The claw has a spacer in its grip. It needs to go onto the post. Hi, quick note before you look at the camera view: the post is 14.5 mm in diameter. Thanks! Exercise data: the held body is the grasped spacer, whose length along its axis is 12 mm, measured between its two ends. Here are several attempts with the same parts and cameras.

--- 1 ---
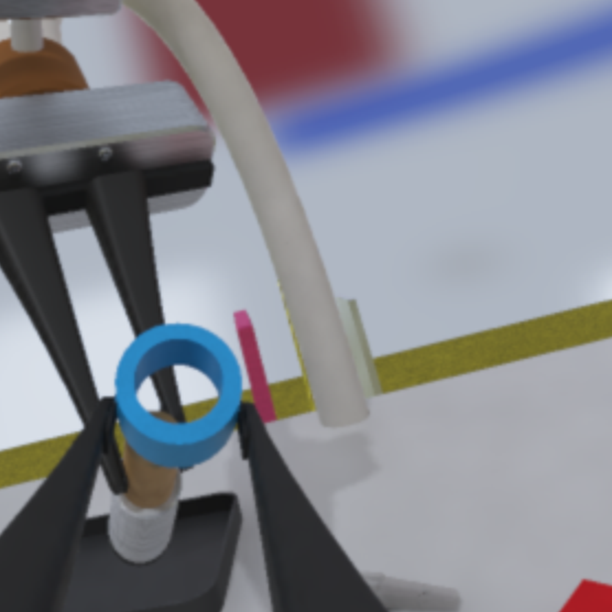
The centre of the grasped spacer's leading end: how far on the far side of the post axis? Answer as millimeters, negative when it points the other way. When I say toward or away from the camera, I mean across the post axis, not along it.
2.7
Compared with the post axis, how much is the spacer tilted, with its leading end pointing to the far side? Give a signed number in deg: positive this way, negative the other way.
4.3
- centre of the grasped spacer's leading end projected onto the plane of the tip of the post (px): (172, 430)

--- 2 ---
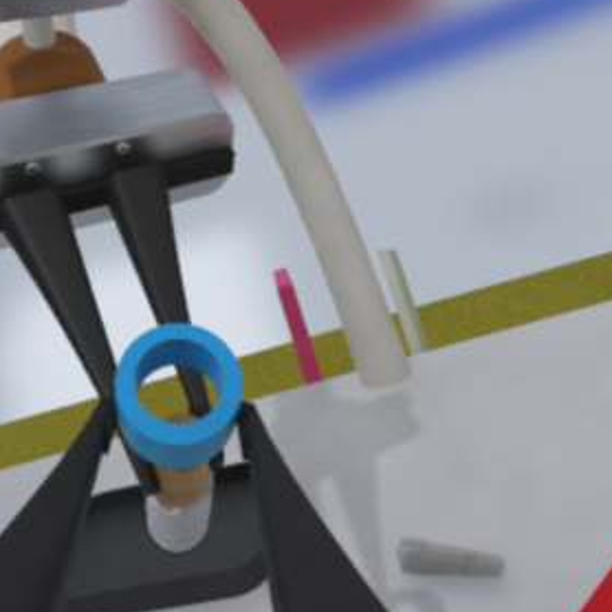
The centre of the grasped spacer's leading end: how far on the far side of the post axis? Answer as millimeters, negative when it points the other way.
2.5
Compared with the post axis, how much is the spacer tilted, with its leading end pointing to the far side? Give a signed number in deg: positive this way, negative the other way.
0.3
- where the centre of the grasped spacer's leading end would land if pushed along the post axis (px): (176, 431)

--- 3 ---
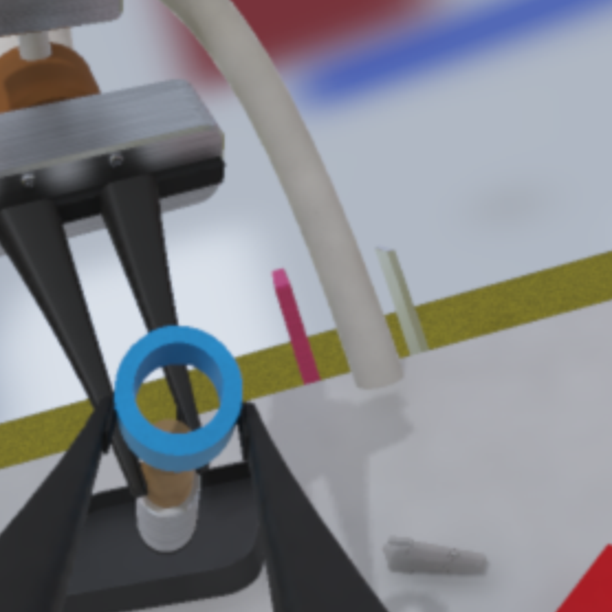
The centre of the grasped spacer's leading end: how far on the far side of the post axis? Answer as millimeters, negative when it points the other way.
0.1
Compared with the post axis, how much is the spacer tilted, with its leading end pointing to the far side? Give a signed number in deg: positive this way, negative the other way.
6.6
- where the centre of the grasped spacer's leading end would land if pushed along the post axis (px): (175, 446)

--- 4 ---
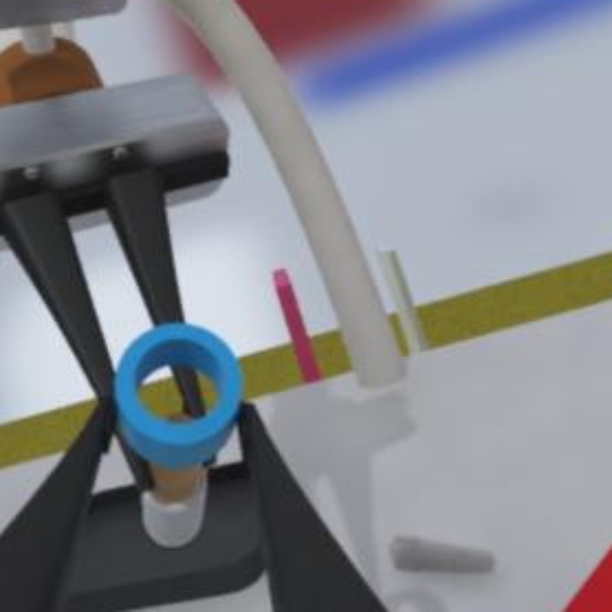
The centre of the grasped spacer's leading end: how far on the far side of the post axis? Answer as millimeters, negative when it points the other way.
0.0
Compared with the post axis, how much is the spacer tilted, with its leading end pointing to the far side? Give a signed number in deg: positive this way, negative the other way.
0.0
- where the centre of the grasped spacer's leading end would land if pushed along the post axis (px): (176, 439)

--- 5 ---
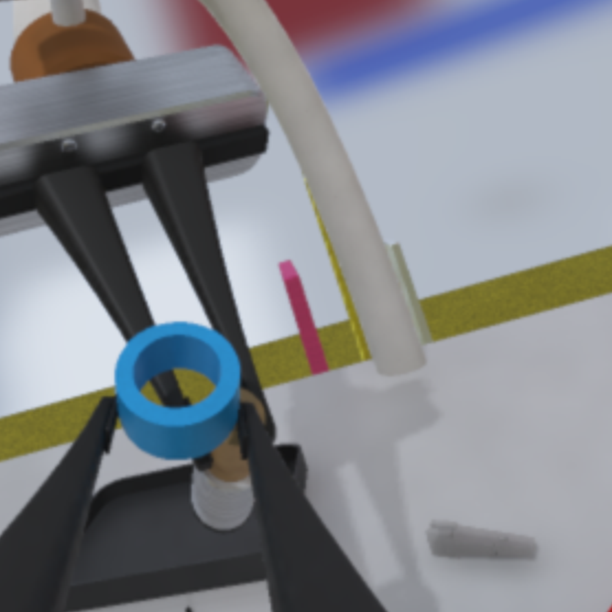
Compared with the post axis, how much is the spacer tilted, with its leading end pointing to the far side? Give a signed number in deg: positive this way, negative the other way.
-10.3
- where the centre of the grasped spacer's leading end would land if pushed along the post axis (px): (178, 414)

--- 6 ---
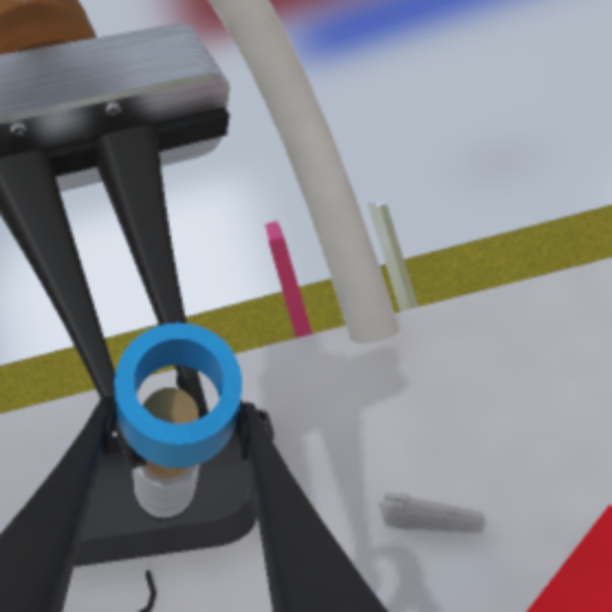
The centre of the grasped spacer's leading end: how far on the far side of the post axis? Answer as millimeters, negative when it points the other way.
0.9
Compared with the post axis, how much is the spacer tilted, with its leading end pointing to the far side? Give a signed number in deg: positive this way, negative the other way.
-4.4
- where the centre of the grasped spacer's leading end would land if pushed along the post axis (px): (176, 413)

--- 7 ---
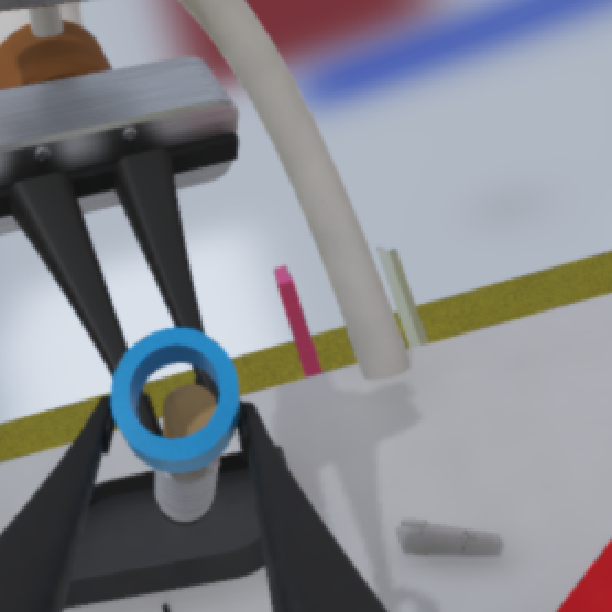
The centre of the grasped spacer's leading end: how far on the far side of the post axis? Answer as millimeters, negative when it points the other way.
-5.6
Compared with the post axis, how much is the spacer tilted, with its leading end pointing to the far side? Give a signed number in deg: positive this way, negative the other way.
10.4
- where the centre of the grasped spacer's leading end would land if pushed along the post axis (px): (178, 430)

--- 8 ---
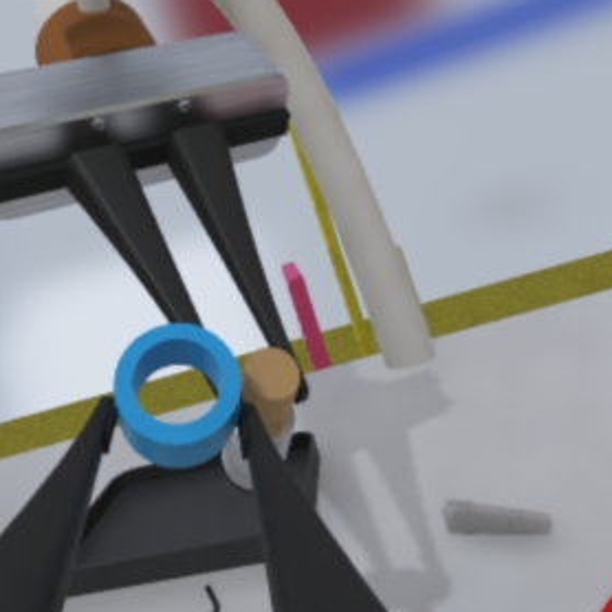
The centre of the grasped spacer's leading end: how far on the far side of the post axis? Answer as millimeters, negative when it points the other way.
-14.8
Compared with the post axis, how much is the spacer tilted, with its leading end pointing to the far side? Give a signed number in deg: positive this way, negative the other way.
0.5
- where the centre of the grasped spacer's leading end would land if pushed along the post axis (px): (177, 411)
